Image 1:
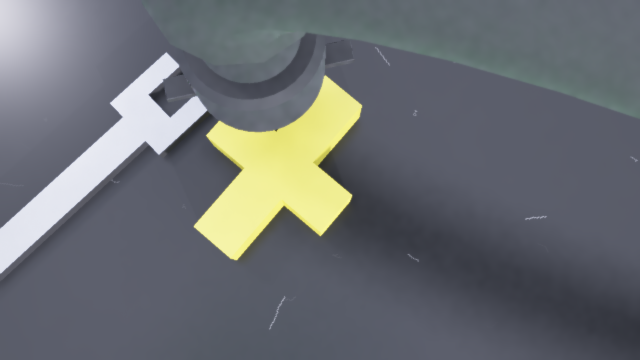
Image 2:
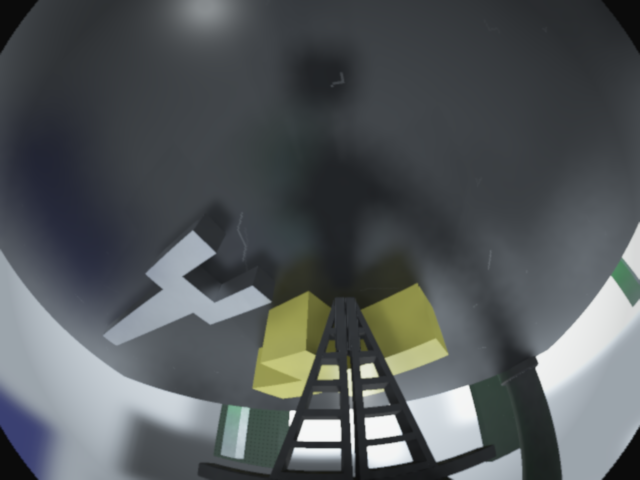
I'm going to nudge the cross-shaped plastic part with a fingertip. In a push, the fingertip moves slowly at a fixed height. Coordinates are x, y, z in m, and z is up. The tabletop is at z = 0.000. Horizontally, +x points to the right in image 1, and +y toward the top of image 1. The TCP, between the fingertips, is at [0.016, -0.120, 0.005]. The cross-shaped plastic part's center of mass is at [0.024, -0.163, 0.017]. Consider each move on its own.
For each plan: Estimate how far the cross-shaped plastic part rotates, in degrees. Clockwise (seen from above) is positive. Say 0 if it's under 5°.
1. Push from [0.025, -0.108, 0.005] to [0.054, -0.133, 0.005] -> 21
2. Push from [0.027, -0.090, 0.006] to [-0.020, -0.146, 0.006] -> -27
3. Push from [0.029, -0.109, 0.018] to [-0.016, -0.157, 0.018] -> -37
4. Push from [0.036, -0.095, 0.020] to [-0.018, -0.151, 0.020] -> -34
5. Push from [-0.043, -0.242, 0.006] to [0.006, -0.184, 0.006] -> 0
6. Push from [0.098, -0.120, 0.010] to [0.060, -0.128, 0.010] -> -10
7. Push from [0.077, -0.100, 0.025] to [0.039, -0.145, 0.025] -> 0
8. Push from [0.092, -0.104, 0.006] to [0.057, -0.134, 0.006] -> 0
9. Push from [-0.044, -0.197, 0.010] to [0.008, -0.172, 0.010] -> -12
